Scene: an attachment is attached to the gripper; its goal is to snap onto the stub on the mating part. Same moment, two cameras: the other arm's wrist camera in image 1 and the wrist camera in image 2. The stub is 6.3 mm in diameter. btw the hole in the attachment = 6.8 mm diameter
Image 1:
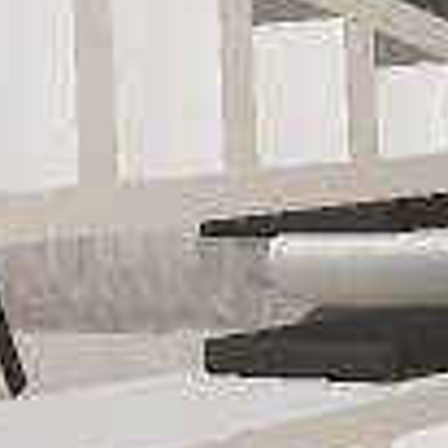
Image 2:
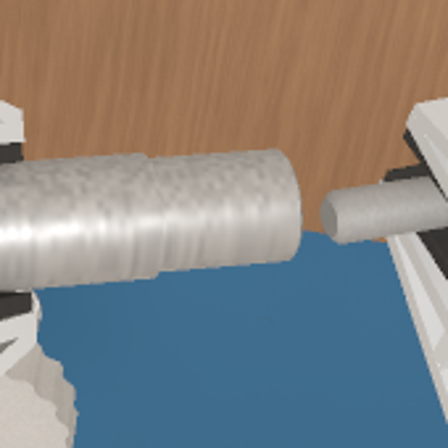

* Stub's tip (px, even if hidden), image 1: [294, 260]
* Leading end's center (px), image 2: [282, 204]
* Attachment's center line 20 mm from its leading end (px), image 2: [116, 217]
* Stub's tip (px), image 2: [328, 218]
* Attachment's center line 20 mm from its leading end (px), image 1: [136, 245]
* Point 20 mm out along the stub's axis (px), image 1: [133, 261]
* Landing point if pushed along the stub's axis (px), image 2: [323, 198]
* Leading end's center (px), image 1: [270, 242]

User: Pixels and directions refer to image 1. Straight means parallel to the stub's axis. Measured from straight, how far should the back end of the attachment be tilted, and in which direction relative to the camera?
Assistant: 5°, toward the camera

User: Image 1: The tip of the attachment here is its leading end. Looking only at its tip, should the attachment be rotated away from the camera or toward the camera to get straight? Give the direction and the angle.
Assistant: Away from the camera, 5°
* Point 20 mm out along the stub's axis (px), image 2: [169, 243]
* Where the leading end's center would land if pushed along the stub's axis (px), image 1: [316, 241]

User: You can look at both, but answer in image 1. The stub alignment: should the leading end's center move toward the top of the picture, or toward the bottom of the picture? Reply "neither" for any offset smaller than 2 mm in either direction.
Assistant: neither

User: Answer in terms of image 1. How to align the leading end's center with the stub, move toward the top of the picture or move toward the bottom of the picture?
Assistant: Down

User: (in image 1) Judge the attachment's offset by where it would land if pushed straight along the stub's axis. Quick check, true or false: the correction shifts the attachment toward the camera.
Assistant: True

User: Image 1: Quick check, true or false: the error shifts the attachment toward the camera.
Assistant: False
